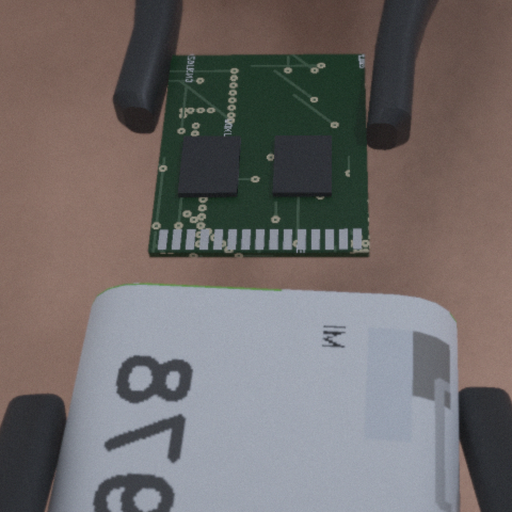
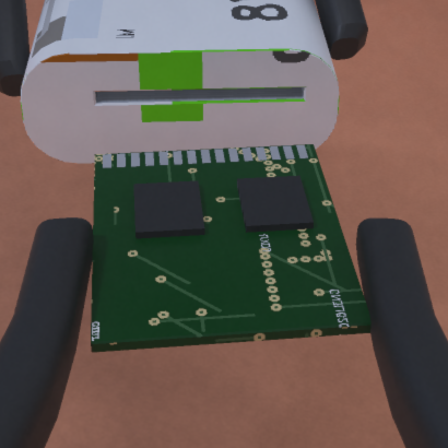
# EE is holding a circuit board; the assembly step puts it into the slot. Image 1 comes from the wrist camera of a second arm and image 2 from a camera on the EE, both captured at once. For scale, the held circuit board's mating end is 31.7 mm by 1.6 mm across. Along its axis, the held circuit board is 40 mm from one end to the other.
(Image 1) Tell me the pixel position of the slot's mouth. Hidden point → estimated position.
(251, 318)
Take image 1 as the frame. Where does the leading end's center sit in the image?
(258, 255)
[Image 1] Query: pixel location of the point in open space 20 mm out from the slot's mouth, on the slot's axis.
(265, 202)
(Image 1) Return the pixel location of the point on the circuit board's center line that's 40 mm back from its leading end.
(268, 57)
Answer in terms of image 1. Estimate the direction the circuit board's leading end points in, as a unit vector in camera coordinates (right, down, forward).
[-0.01, 0.85, -0.53]
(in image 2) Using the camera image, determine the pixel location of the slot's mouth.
(200, 96)
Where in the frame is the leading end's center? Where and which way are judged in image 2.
(205, 153)
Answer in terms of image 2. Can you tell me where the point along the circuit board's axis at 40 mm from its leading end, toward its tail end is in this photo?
(234, 338)
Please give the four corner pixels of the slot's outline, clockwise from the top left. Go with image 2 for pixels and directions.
(95, 92), (304, 88), (303, 99), (96, 104)
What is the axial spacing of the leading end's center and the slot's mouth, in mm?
12.4 mm
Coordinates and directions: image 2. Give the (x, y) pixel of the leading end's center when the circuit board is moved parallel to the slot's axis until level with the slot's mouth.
(203, 111)
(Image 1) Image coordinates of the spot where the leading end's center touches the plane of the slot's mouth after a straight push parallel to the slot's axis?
(250, 329)
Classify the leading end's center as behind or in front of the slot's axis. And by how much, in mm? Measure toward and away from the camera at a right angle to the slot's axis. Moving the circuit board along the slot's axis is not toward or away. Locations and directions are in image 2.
Behind, 2.7 mm
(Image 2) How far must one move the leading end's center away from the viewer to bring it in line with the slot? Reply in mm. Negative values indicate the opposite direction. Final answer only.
-2.7
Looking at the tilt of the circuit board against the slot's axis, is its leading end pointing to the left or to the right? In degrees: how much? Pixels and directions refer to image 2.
Left, 3 degrees
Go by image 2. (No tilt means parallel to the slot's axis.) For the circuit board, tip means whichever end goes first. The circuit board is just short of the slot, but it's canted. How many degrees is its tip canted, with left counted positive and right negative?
+3°
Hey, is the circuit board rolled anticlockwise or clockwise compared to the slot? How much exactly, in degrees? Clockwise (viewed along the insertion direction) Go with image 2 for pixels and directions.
0 degrees
